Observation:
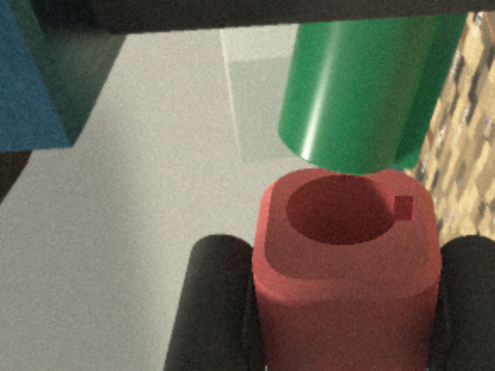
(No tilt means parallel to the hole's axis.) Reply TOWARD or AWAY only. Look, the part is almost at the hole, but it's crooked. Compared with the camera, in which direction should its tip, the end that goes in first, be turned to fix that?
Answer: AWAY
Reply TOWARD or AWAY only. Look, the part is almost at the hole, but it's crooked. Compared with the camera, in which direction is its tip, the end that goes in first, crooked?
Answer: TOWARD
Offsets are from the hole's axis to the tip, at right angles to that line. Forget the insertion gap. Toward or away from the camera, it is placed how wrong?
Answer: Too much toward the camera
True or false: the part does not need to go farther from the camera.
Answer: False
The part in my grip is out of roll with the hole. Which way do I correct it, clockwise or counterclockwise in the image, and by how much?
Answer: Counterclockwise, by 5.5°.
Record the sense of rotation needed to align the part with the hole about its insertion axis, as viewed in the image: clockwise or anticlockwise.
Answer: anticlockwise
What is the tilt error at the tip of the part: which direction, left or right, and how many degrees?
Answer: Left, 14.1°
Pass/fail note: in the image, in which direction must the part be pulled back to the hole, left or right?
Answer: Right
